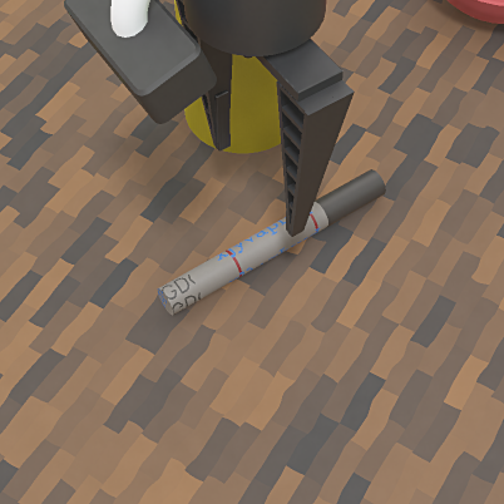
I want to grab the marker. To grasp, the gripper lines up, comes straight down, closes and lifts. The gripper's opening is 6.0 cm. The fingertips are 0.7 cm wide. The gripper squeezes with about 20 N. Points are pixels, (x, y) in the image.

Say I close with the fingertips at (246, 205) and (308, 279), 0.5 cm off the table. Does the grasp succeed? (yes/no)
yes
